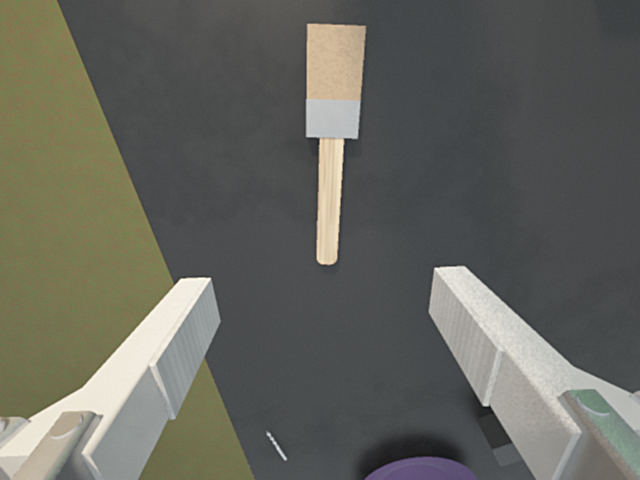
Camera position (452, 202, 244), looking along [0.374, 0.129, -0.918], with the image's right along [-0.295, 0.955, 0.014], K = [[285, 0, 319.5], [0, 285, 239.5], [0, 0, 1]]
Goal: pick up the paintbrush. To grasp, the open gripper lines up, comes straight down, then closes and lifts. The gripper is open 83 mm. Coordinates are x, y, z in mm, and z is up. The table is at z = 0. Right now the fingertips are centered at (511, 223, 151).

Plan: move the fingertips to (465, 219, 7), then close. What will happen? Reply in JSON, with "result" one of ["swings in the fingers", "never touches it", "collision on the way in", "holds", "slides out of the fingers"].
{"result": "holds"}

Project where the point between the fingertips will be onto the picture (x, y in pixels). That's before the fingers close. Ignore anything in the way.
(331, 142)

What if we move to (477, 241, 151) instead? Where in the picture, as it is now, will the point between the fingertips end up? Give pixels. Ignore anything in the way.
(402, 228)

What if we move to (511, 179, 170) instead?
(188, 295)

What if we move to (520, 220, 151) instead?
(310, 311)

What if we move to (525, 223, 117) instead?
(313, 279)
